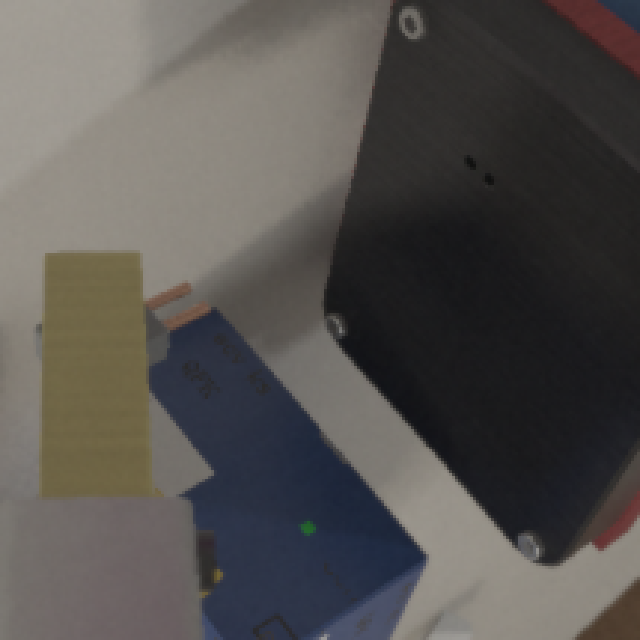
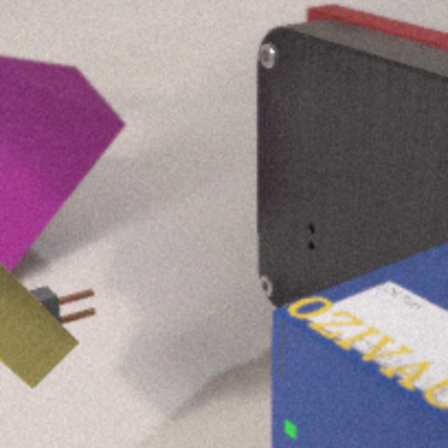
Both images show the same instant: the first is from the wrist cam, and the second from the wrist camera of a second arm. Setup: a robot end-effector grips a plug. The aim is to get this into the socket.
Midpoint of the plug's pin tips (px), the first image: (197, 296)
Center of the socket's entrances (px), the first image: (479, 171)
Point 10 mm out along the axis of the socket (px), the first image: (423, 198)
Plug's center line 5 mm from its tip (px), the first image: (160, 314)
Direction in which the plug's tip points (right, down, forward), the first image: [0.85, -0.42, 0.32]
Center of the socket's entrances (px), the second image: (311, 237)
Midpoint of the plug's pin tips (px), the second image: (93, 301)
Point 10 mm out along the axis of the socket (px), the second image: (268, 250)
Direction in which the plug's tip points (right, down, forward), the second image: [0.83, -0.25, 0.50]
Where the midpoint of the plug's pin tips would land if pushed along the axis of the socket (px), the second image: (306, 236)
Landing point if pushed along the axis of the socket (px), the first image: (480, 161)

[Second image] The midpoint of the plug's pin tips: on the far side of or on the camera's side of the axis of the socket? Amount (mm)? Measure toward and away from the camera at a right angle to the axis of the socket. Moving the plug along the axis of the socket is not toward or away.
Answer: Far side, 1.4 mm

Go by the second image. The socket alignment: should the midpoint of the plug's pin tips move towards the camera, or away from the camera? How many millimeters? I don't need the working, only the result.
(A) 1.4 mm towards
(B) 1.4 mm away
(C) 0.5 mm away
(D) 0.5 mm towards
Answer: A

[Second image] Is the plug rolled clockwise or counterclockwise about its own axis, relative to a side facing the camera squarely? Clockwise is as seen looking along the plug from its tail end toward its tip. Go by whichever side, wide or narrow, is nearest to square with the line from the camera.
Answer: Clockwise

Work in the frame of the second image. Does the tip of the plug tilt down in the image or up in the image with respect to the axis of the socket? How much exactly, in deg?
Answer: Down, 1.1°

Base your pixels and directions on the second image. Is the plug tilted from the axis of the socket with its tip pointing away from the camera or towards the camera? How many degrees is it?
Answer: Towards, 0.5°
